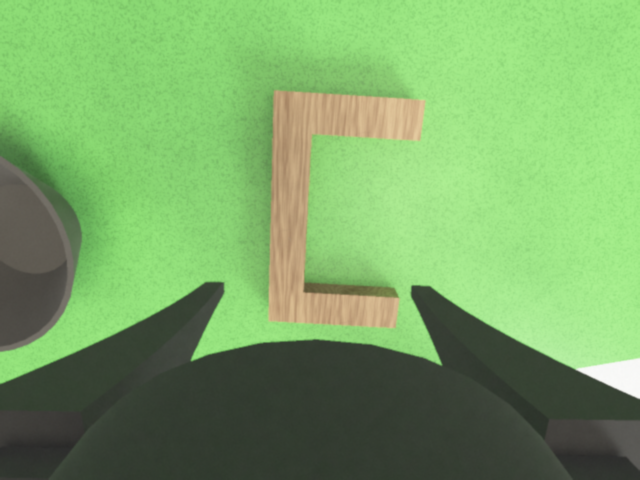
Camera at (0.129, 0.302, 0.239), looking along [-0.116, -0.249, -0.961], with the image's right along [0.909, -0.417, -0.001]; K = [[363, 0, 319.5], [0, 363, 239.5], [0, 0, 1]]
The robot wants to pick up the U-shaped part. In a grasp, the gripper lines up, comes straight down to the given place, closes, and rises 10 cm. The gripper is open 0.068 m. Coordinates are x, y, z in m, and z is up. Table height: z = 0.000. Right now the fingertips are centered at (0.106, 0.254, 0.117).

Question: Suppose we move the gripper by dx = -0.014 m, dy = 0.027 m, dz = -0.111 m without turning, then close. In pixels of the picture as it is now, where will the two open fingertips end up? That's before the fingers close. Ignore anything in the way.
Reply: (229, 191) and (334, 193)

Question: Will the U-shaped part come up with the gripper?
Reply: Yes.
